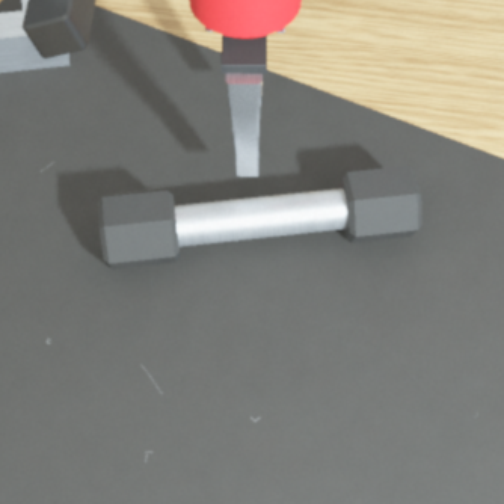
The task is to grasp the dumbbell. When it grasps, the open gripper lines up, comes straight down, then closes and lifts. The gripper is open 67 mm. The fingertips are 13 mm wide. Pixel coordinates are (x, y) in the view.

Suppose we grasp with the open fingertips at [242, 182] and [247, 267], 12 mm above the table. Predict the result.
It's held firmly, and lifts cleanly.
